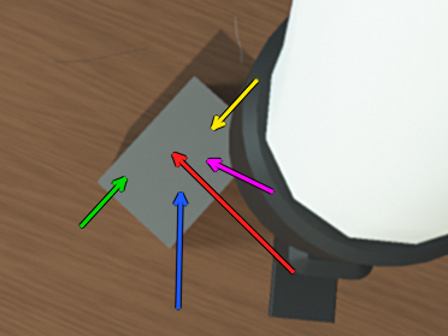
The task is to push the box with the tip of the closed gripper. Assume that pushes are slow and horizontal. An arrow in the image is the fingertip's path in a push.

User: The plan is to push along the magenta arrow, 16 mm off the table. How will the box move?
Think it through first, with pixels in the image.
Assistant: The push goes from (271, 191) to (209, 161).
In the image, it goes mostly left.
The center of mass is at (181, 163).
The push's line passes above the center of mass.
Pushing left, above the center of mass, turns it counterclockwise.
Answer: It slides, and turns counterclockwise by about 25° (seen from above).
